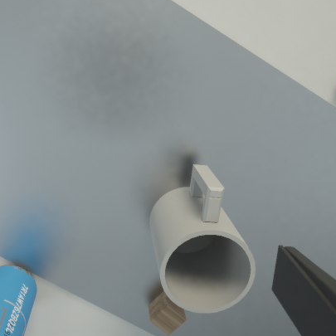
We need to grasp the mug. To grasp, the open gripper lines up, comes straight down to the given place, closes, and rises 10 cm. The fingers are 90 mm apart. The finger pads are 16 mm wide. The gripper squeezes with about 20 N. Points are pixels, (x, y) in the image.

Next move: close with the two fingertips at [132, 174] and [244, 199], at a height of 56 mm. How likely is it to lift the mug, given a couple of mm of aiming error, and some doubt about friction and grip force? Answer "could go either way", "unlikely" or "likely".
likely
